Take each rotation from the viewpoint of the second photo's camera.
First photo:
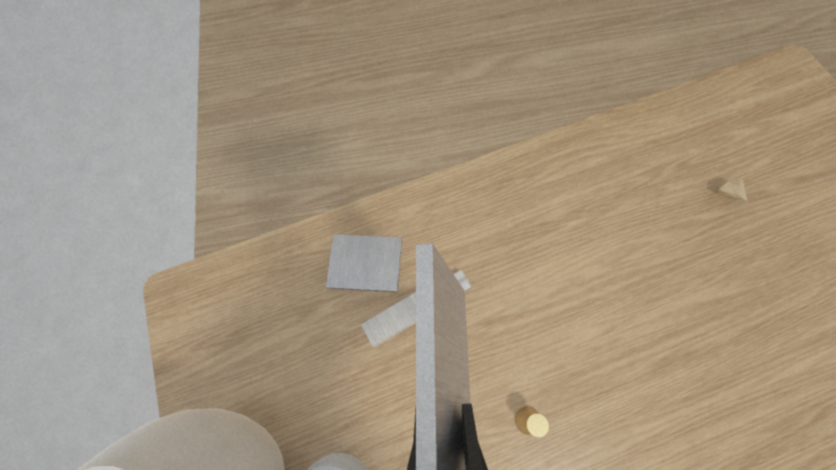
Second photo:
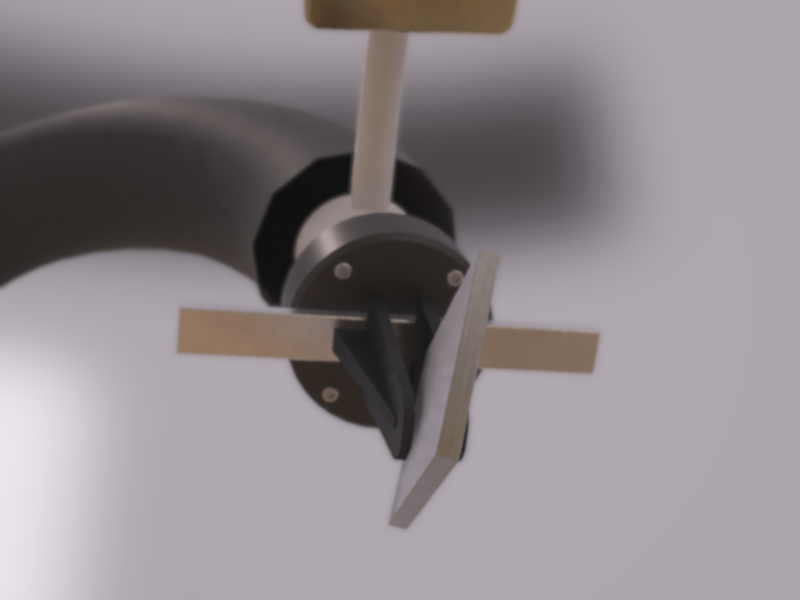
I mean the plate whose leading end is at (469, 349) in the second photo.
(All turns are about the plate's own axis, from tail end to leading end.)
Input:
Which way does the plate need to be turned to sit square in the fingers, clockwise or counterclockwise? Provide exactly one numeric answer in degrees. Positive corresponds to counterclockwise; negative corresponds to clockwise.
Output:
14
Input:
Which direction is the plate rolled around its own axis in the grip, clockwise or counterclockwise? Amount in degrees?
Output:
clockwise, 14°
